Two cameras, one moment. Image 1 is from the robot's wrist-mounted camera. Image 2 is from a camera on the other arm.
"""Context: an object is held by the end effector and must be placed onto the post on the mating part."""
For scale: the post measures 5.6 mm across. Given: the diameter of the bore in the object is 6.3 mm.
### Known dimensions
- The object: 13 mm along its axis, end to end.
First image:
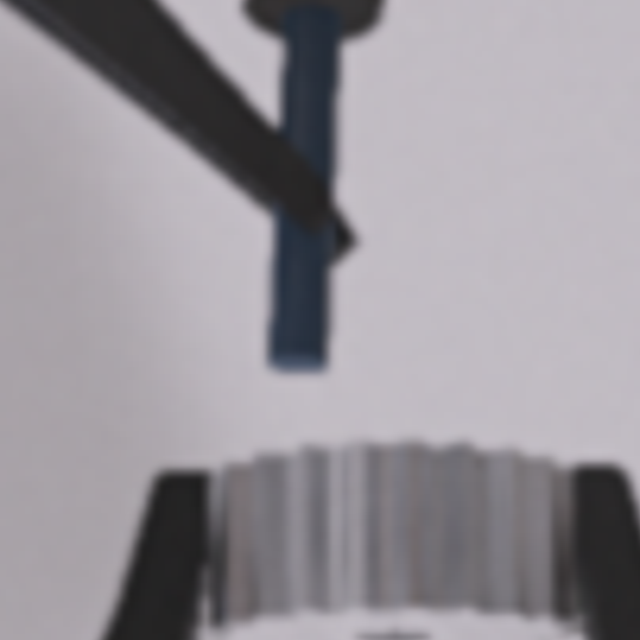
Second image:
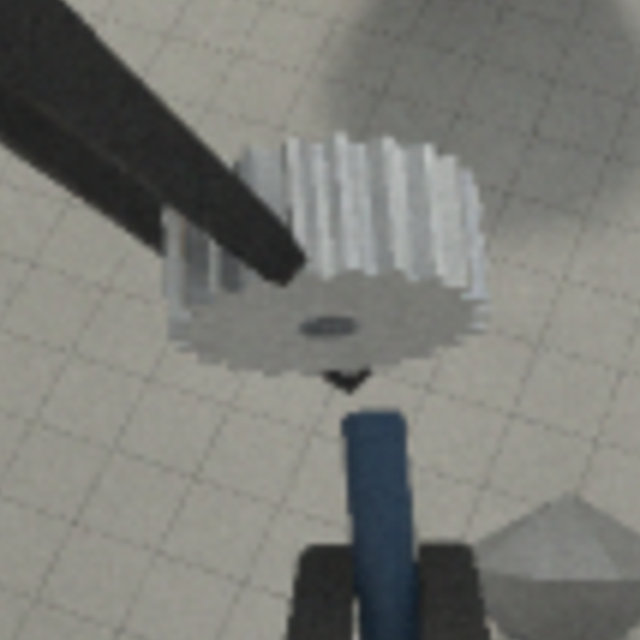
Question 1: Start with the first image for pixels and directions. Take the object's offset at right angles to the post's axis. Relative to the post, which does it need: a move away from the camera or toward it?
away

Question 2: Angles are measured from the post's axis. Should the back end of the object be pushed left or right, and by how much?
Left, 2°

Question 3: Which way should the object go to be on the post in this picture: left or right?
left

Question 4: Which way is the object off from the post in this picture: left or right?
right

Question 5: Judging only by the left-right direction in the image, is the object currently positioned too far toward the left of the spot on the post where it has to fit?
No
